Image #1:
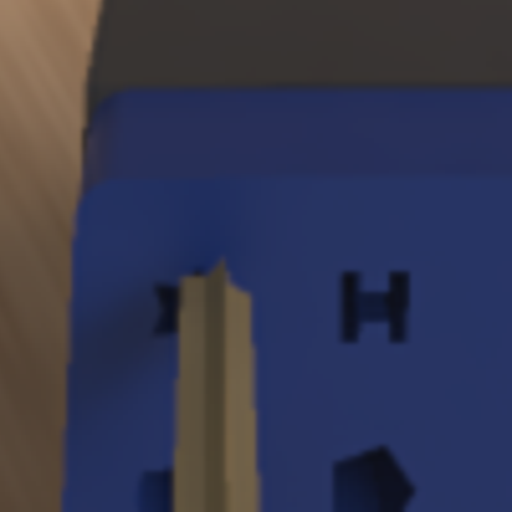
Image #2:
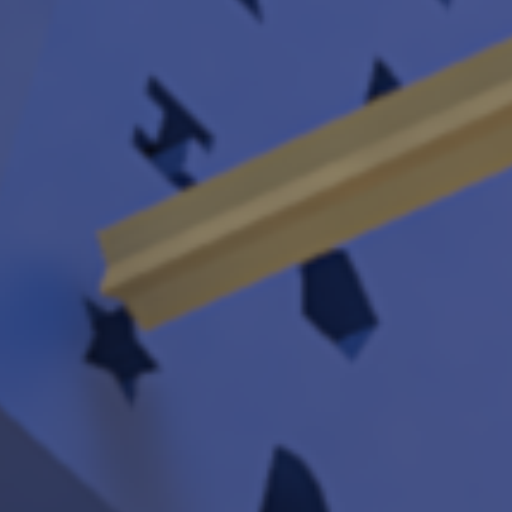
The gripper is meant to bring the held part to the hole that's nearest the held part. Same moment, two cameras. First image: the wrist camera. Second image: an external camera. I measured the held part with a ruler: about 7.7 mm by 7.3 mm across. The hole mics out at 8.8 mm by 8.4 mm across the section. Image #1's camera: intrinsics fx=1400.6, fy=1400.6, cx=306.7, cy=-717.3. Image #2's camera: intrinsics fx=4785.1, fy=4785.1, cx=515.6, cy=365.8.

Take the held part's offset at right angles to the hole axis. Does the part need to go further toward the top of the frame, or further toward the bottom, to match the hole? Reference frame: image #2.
Further toward the bottom
